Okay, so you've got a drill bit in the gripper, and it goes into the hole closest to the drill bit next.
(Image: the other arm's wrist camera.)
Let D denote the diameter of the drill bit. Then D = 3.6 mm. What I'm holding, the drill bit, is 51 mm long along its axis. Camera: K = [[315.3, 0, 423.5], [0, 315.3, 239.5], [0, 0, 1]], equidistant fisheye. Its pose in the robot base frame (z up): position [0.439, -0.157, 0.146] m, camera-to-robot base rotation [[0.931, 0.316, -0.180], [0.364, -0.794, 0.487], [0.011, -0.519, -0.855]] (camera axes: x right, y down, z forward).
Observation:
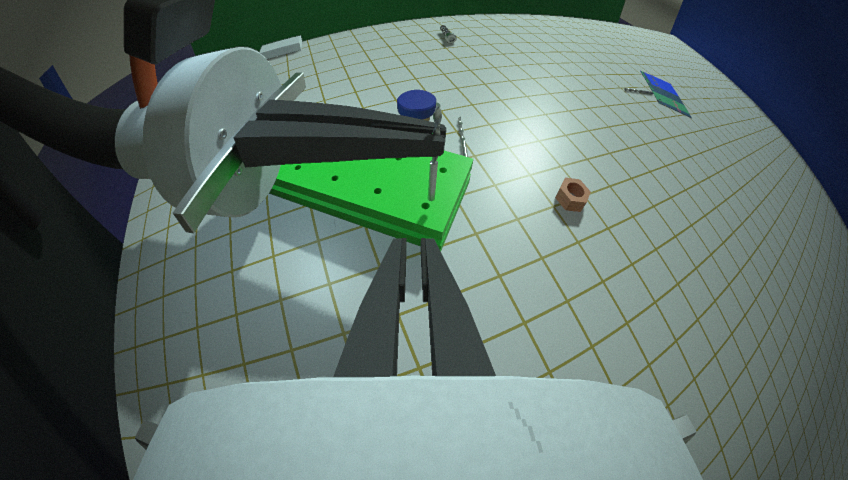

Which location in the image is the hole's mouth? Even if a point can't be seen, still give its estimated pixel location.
(425, 205)
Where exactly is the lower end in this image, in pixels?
(431, 199)
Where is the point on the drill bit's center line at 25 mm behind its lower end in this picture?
(434, 158)
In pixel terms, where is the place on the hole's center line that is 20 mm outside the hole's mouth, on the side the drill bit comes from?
(426, 179)
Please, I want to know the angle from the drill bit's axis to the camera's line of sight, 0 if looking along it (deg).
46
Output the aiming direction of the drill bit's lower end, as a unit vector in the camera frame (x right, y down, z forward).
[-0.04, 0.62, 0.79]
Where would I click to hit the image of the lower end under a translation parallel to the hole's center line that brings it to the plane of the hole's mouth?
(430, 206)
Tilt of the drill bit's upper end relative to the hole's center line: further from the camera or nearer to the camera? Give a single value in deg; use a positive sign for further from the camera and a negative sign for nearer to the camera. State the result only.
7
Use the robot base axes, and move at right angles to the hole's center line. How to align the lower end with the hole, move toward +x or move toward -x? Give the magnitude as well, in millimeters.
2.6 mm -x
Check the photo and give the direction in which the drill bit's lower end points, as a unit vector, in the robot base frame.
[0.02, -0.12, -0.99]
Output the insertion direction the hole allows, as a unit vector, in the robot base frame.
[0.00, 0.00, -1.00]
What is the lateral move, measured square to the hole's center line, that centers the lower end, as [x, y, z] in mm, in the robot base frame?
[-2.6, -0.7, 0.0]
